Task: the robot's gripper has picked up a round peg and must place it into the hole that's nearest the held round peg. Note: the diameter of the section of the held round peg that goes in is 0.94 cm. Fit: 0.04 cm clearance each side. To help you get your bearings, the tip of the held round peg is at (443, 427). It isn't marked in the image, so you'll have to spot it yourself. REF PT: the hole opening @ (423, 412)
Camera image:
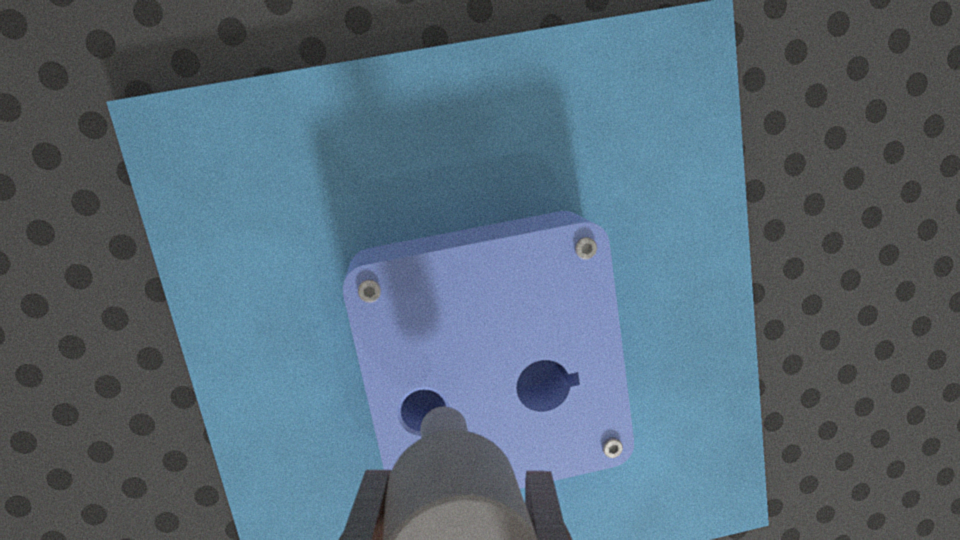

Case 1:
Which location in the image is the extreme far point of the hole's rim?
(426, 432)
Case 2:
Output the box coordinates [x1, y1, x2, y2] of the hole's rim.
[400, 390, 446, 433]
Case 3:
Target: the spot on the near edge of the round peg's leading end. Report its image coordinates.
(441, 409)
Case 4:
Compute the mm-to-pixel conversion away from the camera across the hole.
4.2
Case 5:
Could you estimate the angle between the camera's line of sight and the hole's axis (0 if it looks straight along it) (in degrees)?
26
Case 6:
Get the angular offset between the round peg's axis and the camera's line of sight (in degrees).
23
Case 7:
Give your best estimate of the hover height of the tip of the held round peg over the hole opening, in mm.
11.3
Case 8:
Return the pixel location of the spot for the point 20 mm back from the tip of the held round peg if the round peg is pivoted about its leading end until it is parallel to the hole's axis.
(451, 480)
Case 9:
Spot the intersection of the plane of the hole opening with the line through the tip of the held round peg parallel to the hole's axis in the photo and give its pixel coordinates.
(440, 403)
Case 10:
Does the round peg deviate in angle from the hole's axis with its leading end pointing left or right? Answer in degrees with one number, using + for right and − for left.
1
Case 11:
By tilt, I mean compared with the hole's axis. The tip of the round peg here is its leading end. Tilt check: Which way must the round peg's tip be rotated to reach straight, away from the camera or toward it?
The tip must be rotated 4° toward the camera.
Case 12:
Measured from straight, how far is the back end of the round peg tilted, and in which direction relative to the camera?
4°, toward the camera
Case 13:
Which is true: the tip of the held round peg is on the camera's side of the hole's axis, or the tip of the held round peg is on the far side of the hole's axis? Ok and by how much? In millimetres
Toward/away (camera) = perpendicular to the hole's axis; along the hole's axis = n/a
1.4 mm to the camera's side
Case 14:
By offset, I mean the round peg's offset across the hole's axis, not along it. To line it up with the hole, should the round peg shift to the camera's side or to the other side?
the other side
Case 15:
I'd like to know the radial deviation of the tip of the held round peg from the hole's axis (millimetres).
4.0
